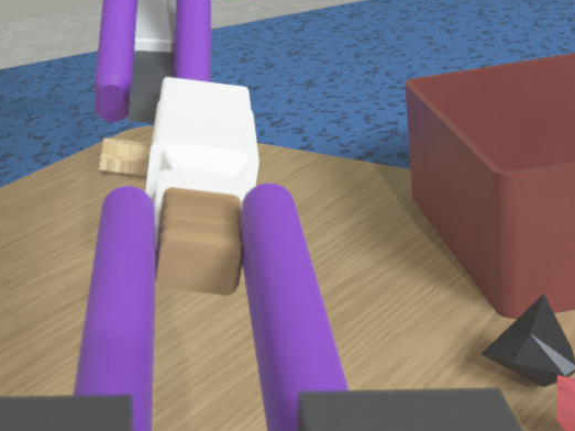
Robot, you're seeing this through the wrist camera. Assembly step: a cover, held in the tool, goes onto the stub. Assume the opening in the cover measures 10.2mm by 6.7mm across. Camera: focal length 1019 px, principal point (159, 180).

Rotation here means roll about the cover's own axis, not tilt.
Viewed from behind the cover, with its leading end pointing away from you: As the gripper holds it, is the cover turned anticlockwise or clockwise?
Clockwise
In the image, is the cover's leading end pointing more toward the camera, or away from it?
Away
